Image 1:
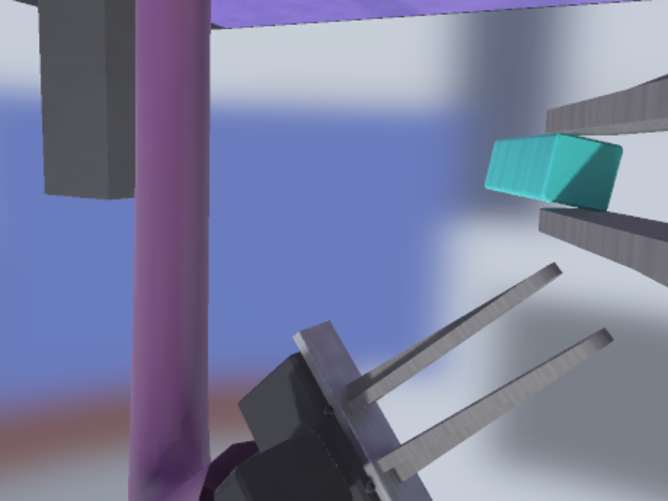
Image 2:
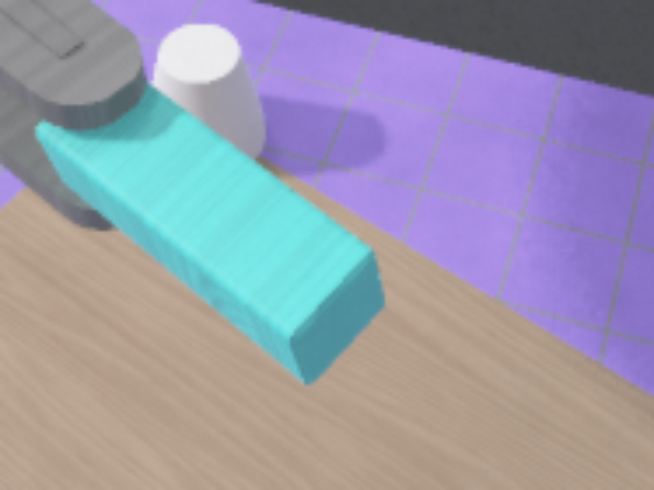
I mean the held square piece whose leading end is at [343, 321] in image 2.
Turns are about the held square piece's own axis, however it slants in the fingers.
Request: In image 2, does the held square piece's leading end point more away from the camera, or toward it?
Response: Toward
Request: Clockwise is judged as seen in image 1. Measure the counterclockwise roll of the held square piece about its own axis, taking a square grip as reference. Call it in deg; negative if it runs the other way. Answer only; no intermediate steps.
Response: -10.4
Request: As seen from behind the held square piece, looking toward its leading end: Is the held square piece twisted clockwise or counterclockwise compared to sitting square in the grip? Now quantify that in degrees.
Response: 10.4° clockwise
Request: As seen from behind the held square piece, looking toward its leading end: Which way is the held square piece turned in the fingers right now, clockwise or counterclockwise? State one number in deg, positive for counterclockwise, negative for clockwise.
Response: -10.4
